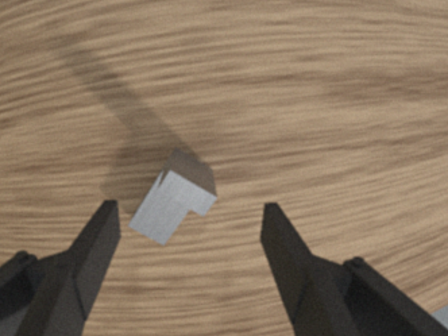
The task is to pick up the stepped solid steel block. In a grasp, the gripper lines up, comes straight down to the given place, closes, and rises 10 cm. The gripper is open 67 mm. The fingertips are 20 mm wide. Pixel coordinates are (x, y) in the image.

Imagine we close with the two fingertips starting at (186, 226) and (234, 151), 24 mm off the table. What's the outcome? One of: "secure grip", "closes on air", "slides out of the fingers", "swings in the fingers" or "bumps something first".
secure grip
